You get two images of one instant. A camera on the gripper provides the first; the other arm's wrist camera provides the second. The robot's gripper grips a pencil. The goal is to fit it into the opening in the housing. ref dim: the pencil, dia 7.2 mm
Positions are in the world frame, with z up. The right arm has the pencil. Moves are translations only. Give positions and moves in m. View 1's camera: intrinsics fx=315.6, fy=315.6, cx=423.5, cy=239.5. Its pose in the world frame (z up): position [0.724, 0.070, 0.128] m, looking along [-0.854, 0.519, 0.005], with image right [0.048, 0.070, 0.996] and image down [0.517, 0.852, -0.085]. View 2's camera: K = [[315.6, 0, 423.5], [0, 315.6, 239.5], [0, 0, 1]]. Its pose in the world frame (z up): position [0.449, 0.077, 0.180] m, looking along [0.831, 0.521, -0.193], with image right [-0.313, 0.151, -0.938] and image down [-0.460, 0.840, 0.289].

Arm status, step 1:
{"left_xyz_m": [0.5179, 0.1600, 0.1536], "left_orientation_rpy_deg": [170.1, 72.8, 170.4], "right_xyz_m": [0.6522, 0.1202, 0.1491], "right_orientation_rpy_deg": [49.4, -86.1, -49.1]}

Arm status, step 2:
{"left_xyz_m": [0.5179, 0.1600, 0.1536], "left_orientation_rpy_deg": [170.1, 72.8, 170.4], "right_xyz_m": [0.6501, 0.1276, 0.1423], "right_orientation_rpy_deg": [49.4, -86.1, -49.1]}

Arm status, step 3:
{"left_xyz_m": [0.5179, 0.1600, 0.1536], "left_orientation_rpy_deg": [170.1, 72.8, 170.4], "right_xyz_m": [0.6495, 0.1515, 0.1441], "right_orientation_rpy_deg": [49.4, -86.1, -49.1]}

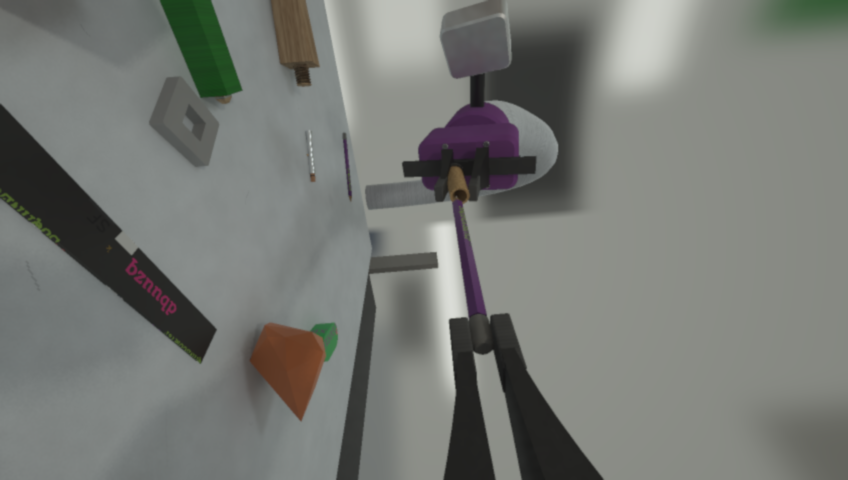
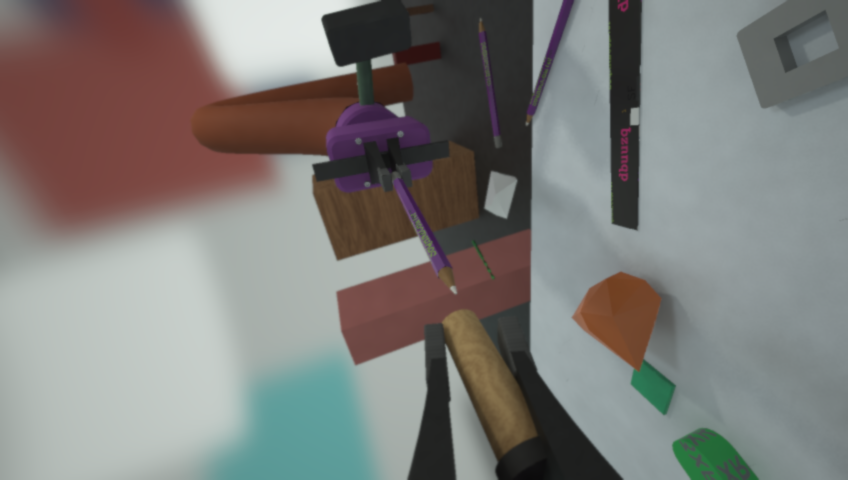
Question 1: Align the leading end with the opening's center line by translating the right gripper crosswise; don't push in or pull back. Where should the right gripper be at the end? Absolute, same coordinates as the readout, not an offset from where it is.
[0.6497, 0.1557, 0.1476]
